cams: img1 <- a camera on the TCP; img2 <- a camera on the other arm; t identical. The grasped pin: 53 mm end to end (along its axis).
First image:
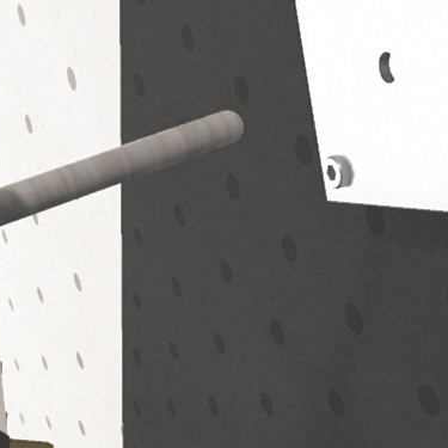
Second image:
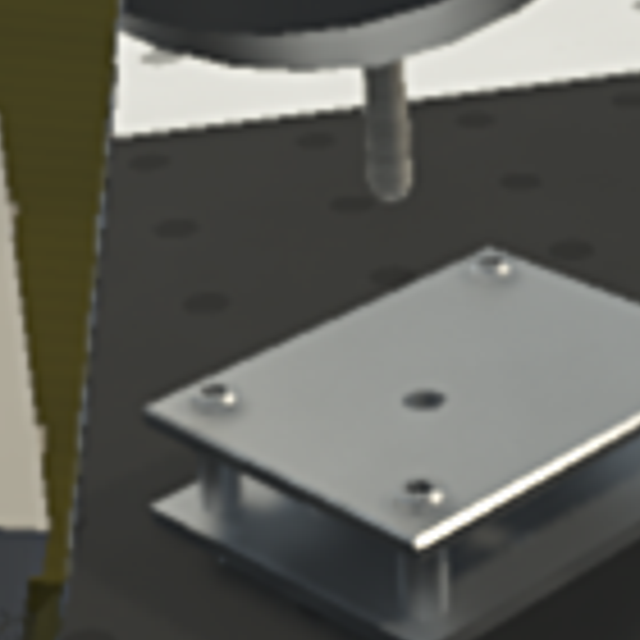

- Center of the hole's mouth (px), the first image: (387, 67)
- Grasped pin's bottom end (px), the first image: (240, 122)
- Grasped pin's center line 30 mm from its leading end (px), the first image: (39, 193)
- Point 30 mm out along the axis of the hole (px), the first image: (203, 108)
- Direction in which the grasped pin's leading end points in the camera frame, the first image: [0.81, -0.39, 0.44]
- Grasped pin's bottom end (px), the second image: (391, 197)
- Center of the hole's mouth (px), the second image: (424, 400)
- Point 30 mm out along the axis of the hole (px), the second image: (413, 144)
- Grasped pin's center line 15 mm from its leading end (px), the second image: (383, 69)
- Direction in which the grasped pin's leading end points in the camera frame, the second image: [0.02, 0.89, 0.46]
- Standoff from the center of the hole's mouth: 24.8 mm
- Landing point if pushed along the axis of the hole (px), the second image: (400, 408)
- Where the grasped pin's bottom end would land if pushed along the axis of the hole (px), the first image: (387, 88)
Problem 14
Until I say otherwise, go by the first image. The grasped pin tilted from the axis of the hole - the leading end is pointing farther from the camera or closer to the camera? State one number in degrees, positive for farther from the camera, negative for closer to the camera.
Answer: 4
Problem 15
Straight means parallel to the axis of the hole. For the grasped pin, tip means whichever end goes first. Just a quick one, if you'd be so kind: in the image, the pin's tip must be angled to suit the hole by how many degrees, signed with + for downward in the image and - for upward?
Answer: +5°
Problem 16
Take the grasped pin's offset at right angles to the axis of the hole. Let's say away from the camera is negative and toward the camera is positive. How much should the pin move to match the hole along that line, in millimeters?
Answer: +0.9 mm
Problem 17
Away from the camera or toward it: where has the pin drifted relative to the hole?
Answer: Away from it
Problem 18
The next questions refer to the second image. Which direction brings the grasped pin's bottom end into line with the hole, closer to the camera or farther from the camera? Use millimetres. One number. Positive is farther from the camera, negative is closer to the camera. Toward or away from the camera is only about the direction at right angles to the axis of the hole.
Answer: 1.5
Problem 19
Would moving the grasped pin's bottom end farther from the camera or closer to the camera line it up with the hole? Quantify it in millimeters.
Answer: Farther, 1.5 mm
